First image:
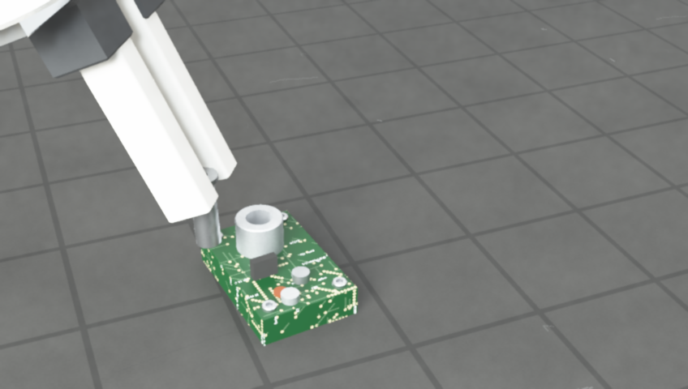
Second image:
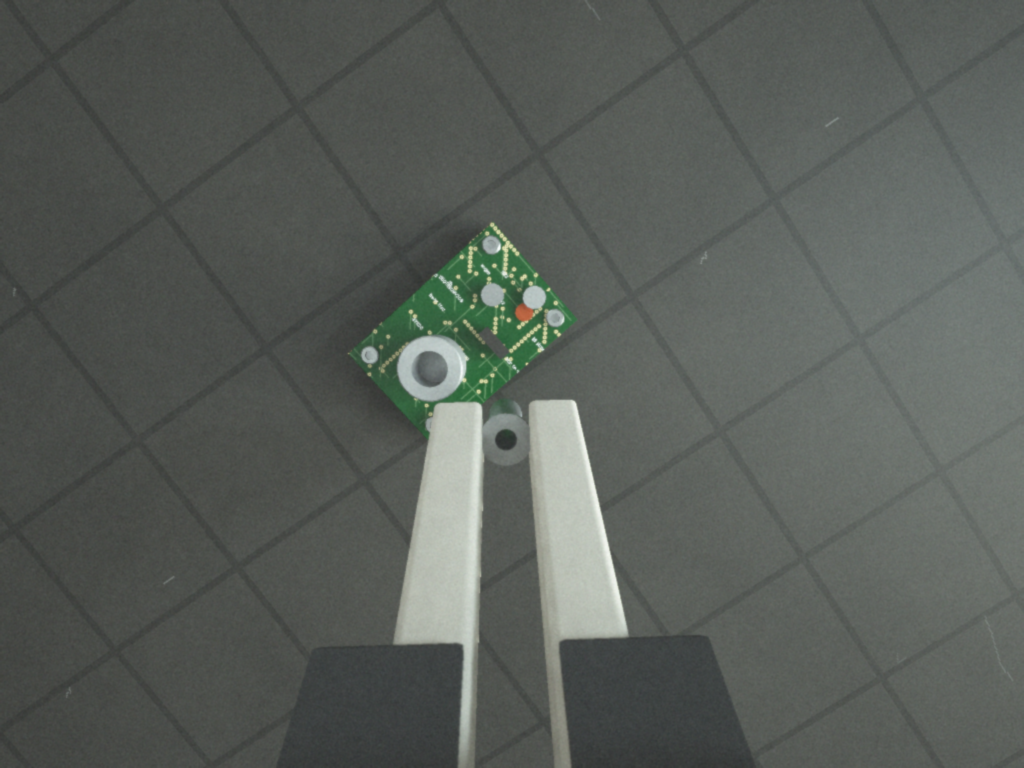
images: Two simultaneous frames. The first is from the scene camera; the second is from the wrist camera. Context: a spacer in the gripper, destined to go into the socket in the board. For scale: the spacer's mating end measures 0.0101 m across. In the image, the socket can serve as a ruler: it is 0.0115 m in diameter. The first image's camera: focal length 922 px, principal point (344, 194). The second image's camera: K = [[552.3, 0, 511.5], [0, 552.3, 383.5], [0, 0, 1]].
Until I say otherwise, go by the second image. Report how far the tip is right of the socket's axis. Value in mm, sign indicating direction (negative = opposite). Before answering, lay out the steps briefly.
Tip at (505, 414), socket at (429, 369)
Gap along the axis ≈ 1.6 mm
Pushed straight in, it lands at (505, 413)
Its miss has a component of 75.4 px right
Scale that way ≈ 3.19 px/mm
Offset = 75.4 / 3.19 = 23.6 mm
Answer: +23.6
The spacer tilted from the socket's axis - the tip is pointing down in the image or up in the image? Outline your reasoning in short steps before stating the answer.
Tip at (505, 414)
30 mm back along its center line: (505, 438)
If it were straight, that would be at (504, 434)
The difference has a component of 3.6 px down in the image
At about 3.79 px/mm, that's 3.6 / 3.79 = 0.9 mm
Its rear end leans asin(0.9 / 30) = 2° that way, so its tip points up in the image
Answer: Up
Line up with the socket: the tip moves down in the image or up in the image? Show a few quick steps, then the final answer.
Tip at (505, 414), socket at (429, 369)
Gap along the axis ≈ 1.6 mm
Pushed straight in, it lands at (505, 413)
Its miss has a component of 44.5 px down in the image
Scale that way ≈ 3.16 px/mm
Offset = 44.5 / 3.16 = 14.1 mm
Answer: Up
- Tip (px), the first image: (208, 241)
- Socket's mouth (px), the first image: (258, 217)
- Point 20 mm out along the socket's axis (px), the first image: (257, 177)
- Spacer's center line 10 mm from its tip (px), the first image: (206, 220)
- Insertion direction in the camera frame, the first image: [-0.01, 0.84, 0.54]
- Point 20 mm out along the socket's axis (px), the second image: (419, 375)
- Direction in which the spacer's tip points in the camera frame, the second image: [-0.02, -0.15, 0.99]
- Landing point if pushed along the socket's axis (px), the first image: (209, 244)
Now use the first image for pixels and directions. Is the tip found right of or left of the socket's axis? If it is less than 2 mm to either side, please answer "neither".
Left
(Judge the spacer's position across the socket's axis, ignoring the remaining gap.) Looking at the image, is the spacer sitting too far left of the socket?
Yes
